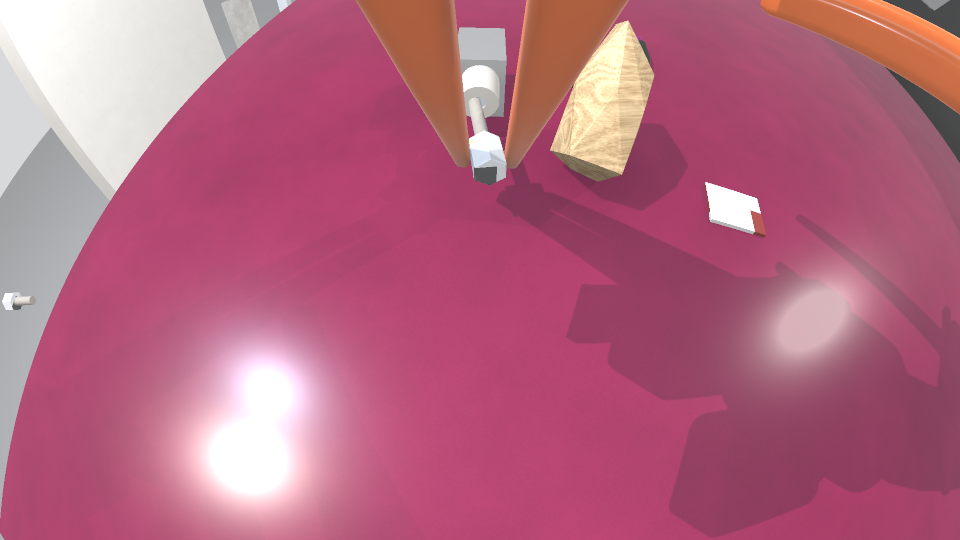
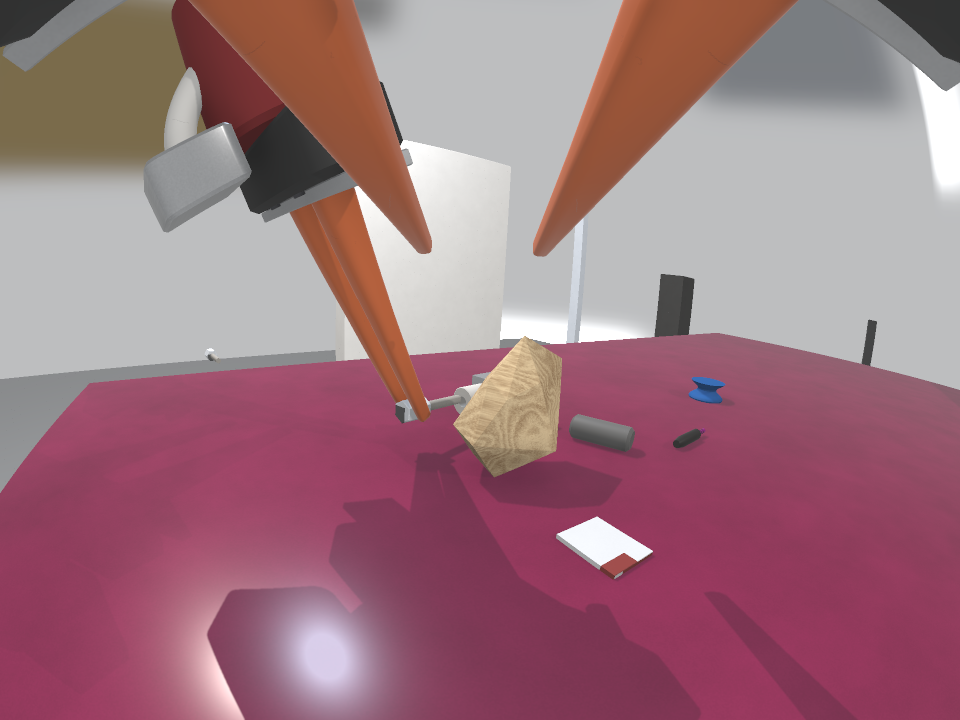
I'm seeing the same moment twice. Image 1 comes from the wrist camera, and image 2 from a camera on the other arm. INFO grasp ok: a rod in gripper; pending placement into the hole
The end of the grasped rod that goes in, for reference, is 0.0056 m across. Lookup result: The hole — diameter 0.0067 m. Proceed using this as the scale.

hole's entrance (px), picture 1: x=478, y=103
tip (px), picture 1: x=474, y=103
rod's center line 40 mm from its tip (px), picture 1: x=487, y=160
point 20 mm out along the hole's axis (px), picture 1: x=477, y=130
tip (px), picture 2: x=457, y=399
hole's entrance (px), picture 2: x=462, y=401
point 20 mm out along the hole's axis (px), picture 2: x=437, y=407
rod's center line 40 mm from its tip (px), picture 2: x=411, y=410
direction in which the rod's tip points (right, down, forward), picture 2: [0.60, -0.08, 0.79]
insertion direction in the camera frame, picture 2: [0.72, -0.10, 0.69]
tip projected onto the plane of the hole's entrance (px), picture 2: x=460, y=398
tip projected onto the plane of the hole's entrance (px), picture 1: x=474, y=99

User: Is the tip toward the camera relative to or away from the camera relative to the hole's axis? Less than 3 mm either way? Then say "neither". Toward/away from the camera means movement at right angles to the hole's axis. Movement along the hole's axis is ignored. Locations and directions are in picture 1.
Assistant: neither

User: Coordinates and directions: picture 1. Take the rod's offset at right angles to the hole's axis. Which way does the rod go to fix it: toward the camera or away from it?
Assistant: Away from the camera, 1.6 mm.

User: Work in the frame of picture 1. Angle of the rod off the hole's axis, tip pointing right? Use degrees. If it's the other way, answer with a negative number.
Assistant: -9

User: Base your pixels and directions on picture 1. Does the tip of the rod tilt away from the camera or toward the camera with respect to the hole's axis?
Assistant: away

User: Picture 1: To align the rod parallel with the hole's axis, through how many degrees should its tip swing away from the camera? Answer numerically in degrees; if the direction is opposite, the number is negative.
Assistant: -4

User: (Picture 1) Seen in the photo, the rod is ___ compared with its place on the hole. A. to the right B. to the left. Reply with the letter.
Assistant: B

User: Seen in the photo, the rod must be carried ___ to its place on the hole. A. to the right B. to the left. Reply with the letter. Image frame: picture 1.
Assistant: A
